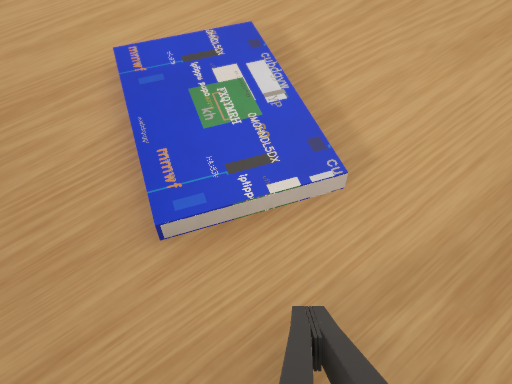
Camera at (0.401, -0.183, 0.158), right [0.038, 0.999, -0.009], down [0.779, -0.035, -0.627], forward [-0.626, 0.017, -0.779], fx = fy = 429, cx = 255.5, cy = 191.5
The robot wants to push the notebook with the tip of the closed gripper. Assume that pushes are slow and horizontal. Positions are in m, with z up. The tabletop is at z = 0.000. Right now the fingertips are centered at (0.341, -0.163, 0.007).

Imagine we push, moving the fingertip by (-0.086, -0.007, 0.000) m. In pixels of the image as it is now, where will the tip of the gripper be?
(273, 151)

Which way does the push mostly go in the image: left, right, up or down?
up

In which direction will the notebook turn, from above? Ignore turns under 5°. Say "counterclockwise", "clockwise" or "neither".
counterclockwise

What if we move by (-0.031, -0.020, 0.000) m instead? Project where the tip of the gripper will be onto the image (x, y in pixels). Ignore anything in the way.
(250, 249)

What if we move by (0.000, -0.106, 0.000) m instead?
(13, 332)

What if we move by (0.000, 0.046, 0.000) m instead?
(434, 315)

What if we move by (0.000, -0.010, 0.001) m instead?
(279, 321)
